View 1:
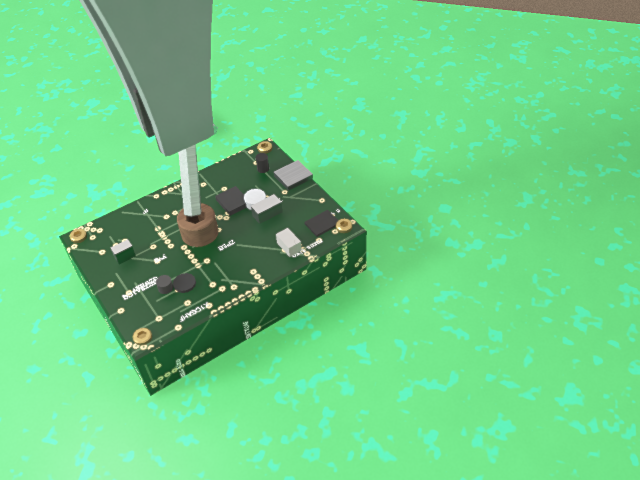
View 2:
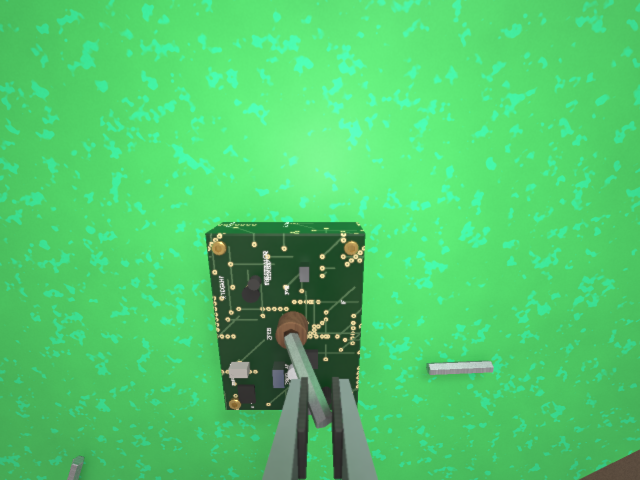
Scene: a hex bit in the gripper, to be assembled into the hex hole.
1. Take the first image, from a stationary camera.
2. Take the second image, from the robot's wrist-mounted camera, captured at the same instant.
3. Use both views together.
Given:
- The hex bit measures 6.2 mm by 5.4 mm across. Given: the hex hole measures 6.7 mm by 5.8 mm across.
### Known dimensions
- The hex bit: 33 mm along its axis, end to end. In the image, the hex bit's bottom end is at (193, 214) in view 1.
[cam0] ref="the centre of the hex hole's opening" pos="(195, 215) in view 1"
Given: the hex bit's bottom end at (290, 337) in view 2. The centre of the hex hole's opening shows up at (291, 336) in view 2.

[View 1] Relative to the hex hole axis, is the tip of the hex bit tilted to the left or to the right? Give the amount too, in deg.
left, 9°

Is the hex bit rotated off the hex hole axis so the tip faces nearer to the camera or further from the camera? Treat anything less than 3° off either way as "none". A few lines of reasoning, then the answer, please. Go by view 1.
If it were straight, the hex bit would be seen about 46° from end-on
It's seen about 73° from end-on
Its rear end leans 73 - 46 = 27° further from the camera, so its tip points nearer to the camera
Answer: nearer

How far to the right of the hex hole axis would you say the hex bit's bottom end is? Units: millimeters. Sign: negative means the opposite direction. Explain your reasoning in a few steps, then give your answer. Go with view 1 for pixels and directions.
Tip at (193, 214), hex hole at (195, 215)
Gap along the axis ≈ 1.4 mm
Pushed straight in, it lands at (193, 217)
Its miss has a component of 2.0 px to the left
Scale that way ≈ 3.04 px/mm
Offset = 2.0 / 3.04 = 0.7 mm
Answer: -0.7
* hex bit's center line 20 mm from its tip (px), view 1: (187, 155)
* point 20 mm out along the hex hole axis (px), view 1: (184, 171)
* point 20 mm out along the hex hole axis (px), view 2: (285, 373)
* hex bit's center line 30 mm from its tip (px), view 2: (320, 412)
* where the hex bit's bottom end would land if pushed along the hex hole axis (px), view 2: (291, 335)

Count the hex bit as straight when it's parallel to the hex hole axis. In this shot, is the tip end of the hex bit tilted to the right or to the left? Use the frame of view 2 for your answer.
It's tilted to the left.

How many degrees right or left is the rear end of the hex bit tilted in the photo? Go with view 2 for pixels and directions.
26° right.
